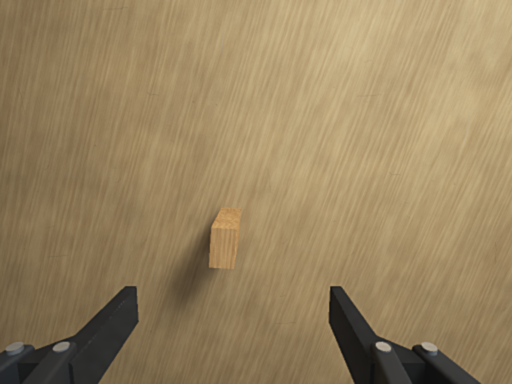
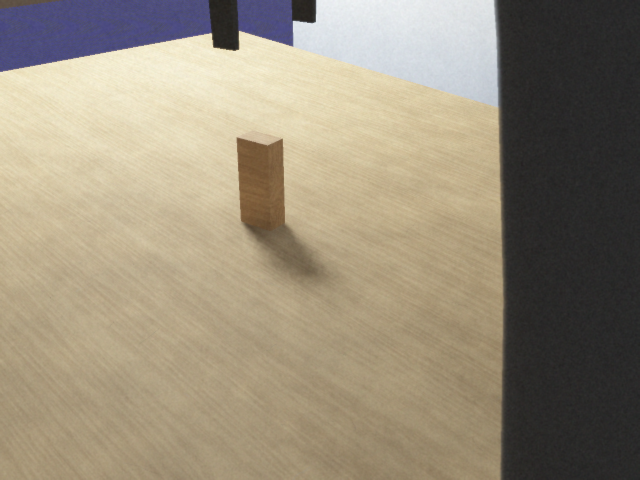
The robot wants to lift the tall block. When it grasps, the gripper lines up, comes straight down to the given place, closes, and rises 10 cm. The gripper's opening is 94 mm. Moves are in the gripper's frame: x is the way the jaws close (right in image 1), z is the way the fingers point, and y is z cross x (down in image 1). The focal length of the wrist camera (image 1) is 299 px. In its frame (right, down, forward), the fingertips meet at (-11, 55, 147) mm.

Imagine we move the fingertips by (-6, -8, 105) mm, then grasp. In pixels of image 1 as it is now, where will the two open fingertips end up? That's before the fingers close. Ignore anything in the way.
(178, 228) and (291, 229)

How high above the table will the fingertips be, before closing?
45 mm

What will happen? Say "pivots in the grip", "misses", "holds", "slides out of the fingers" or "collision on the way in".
holds

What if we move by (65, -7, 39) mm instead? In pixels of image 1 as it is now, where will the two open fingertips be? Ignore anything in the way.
(267, 260) and (419, 261)

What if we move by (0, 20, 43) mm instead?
(165, 297) and (311, 297)
